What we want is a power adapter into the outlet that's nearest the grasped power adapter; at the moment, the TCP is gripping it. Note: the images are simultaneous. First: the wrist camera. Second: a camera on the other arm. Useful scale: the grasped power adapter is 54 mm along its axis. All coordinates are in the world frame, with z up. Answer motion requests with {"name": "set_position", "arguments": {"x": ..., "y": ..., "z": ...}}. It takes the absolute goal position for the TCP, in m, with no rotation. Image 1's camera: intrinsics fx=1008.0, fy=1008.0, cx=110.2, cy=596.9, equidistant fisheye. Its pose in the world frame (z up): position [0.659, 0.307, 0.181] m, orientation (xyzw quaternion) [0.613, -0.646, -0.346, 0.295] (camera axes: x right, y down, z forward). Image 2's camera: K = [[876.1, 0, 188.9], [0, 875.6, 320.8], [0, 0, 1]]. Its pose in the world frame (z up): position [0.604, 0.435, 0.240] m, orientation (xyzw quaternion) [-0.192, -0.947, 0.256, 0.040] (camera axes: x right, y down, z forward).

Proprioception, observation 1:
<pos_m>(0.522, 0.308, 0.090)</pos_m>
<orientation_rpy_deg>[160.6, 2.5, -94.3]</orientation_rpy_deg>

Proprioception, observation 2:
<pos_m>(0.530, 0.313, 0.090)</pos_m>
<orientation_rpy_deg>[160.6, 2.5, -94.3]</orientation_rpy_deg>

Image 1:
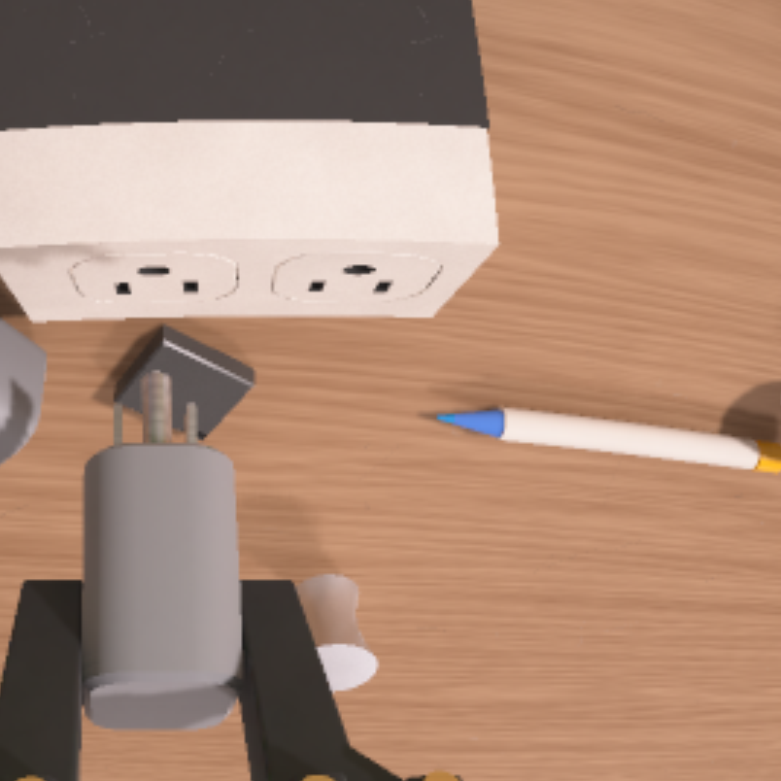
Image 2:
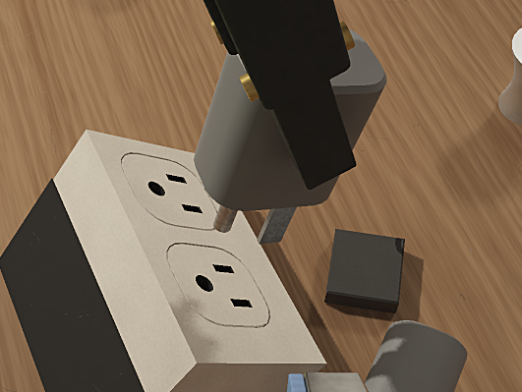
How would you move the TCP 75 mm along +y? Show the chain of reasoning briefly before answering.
Now at (0.530, 0.313, 0.090)
Move by (0.000, 0.075, 0.000)
x: 0.530 + 0.000 = 0.530
y: 0.313 + 0.075 = 0.388
z: 0.090 + 0.000 = 0.090
Answer: {"name": "set_position", "arguments": {"x": 0.530, "y": 0.388, "z": 0.090}}

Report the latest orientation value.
[160.6, 2.5, -94.3]
